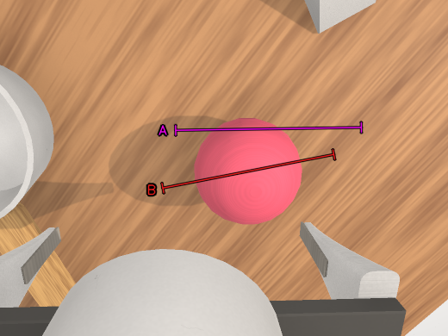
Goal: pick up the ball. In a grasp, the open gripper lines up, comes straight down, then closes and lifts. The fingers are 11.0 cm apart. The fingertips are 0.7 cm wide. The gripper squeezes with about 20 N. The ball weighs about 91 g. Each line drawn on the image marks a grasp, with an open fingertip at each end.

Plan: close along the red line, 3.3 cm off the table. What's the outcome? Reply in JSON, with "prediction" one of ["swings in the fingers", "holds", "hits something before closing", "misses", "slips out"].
{"prediction": "holds"}
